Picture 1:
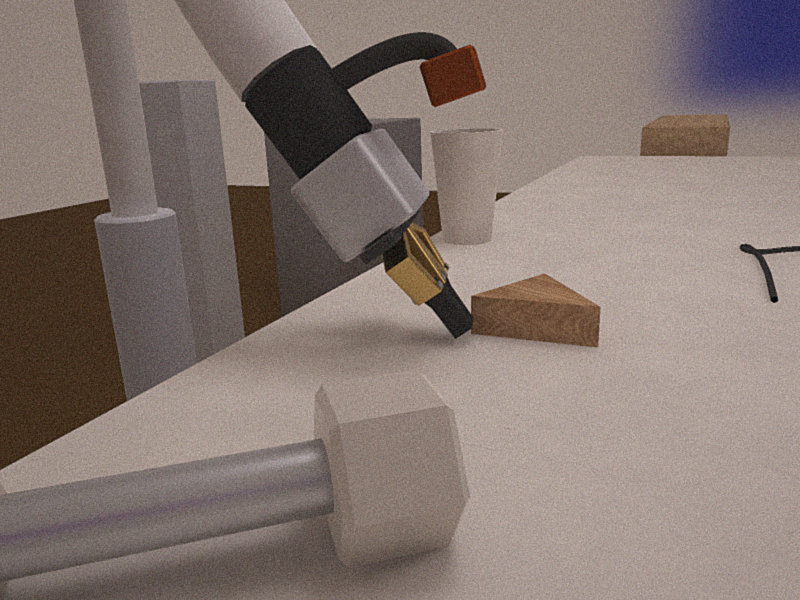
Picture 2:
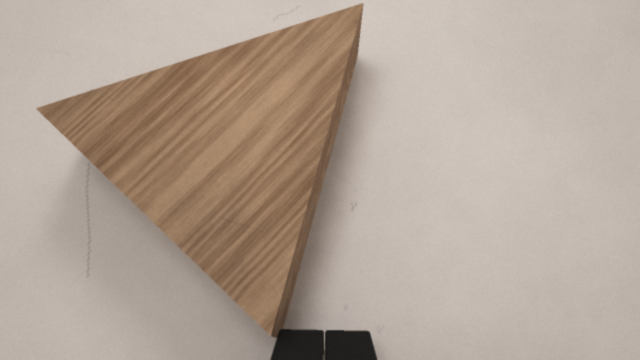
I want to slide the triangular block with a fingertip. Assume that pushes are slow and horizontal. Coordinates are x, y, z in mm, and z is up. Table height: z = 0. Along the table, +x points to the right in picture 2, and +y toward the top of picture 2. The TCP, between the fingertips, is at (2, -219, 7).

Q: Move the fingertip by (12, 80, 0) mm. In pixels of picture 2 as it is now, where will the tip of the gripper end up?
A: (371, 33)

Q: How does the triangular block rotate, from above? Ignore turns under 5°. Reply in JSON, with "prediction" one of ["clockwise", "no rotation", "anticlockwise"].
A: {"prediction": "no rotation"}

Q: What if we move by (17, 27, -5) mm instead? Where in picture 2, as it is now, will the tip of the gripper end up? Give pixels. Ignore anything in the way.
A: (393, 238)
